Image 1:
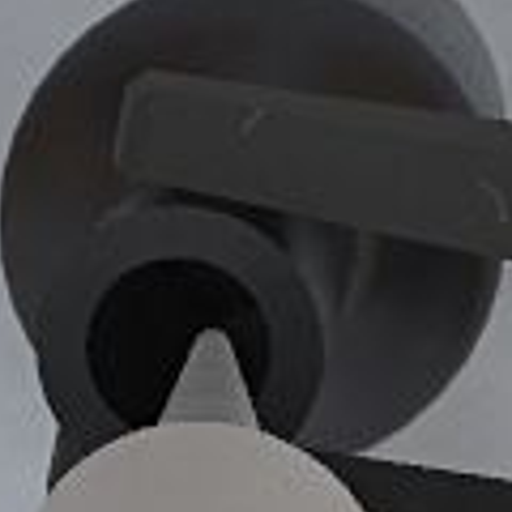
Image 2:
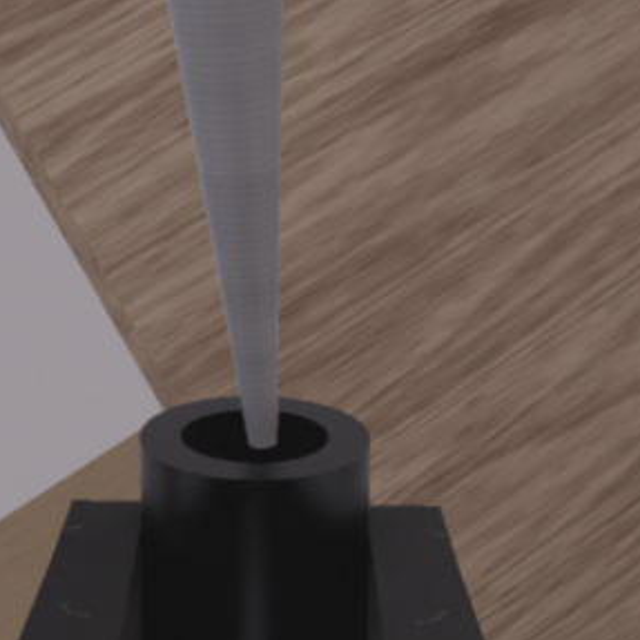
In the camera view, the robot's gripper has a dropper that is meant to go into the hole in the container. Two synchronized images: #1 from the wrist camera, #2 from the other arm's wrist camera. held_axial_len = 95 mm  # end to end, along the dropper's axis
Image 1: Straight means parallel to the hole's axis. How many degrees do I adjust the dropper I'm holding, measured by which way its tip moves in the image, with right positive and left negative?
4°

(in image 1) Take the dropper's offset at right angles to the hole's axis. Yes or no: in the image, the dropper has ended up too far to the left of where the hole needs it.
No

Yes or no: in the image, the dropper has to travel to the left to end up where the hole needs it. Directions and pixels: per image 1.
Yes

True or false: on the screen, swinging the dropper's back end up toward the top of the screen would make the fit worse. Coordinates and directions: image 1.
False

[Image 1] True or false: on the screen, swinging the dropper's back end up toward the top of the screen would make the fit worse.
False
